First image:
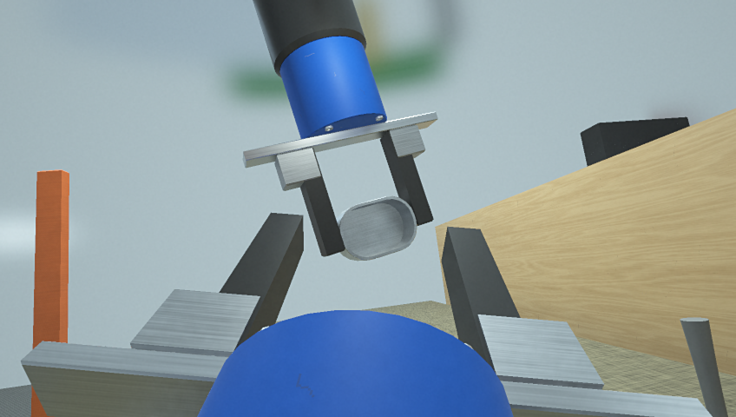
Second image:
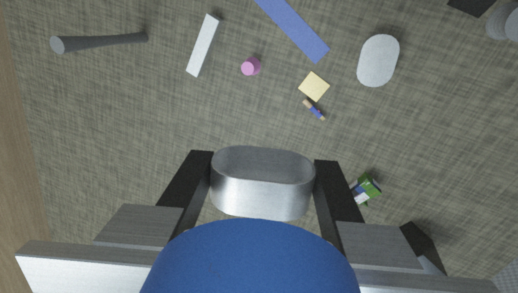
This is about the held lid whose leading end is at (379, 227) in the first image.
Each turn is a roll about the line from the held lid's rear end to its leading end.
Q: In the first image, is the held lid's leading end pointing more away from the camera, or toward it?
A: toward
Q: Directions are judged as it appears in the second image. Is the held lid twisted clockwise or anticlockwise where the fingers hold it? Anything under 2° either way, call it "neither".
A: neither
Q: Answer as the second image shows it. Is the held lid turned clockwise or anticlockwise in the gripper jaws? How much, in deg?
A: clockwise, 1°
